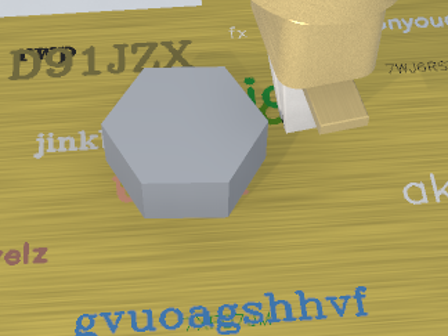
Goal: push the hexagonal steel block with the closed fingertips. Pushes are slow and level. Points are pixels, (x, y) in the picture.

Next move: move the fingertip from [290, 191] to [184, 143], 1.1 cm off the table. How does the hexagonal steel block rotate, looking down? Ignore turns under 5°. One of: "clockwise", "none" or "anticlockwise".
none
